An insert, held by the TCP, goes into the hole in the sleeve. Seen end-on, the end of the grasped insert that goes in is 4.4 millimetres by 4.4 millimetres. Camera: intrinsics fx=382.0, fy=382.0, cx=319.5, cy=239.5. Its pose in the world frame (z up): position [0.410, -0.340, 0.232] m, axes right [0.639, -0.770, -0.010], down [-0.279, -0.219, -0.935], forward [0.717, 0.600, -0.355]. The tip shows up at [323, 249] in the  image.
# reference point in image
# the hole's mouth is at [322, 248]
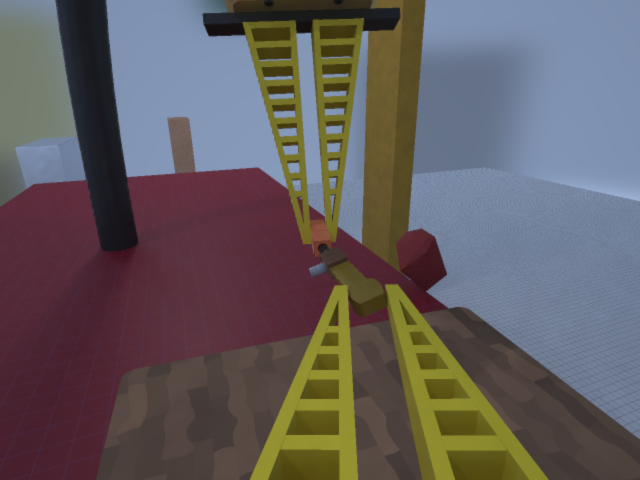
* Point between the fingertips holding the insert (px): [366, 290]
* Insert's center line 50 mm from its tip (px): [359, 288]
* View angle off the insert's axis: 22.7 deg
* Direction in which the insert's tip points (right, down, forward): [-0.25, -0.26, 0.93]
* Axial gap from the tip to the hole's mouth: 1.5 mm
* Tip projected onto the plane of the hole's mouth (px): [322, 248]
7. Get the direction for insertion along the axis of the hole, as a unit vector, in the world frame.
[0.70, 0.71, -0.02]
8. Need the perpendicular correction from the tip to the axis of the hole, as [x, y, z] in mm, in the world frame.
[0.0, 0.0, 0.0]
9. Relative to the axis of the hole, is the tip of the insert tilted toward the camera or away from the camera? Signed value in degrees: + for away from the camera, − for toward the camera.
1.1
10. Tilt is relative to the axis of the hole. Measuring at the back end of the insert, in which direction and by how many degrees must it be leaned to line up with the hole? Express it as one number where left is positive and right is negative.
+9.6°
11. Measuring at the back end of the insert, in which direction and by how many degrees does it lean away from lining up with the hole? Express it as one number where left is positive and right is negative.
-9.6°
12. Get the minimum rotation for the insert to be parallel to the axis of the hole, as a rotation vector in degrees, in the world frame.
[2, -3, -9]
